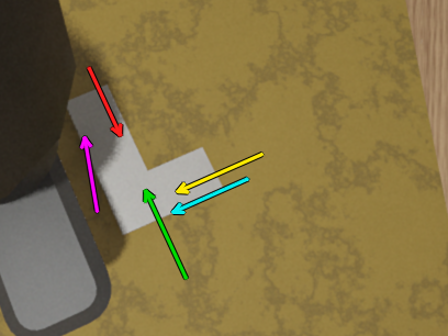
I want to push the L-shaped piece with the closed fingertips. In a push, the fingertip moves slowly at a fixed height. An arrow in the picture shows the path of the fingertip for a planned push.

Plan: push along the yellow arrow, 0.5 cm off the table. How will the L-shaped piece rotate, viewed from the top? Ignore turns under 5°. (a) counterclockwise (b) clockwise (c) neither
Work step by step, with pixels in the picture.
The push goes from [261, 154] to [177, 191].
In the picture, it goes mostly left.
The center of mass is at [134, 165].
The push's line passes below the center of mass.
Pushing left, below the center of mass, turns it clockwise.
Answer: b
